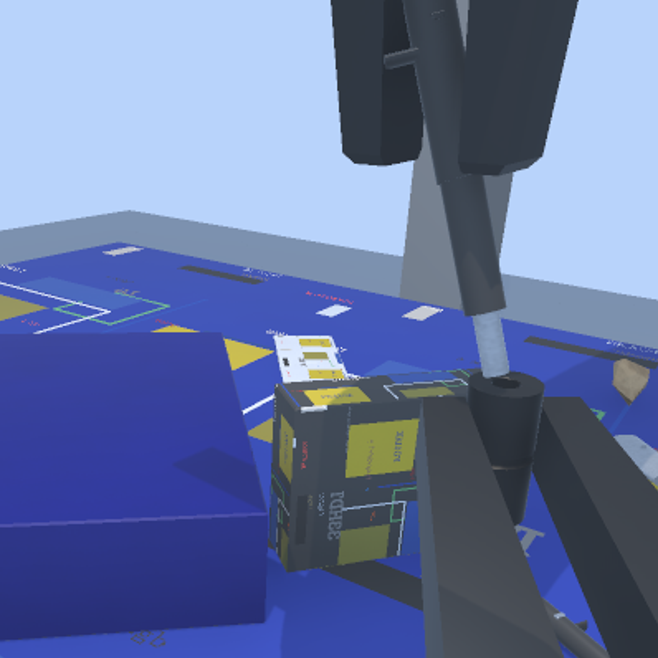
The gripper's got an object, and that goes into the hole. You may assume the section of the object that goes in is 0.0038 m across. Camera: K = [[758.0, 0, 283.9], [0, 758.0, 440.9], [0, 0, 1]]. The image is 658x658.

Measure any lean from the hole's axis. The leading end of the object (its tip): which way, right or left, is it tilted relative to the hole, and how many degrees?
Right, 17°
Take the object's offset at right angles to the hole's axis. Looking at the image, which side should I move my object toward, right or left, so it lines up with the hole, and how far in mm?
Right, 1.5 mm
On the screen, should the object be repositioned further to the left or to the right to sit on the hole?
It should be repositioned further to the right.
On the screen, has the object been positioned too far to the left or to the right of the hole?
It has been positioned too far to the left.
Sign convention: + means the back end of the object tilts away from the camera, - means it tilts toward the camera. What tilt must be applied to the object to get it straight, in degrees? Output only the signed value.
-10
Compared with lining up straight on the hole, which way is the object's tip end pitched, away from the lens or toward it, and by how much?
Toward the lens, 10°
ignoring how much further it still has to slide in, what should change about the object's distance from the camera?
make it farther
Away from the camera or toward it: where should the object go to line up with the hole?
Away from it
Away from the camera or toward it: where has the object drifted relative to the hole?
Toward it
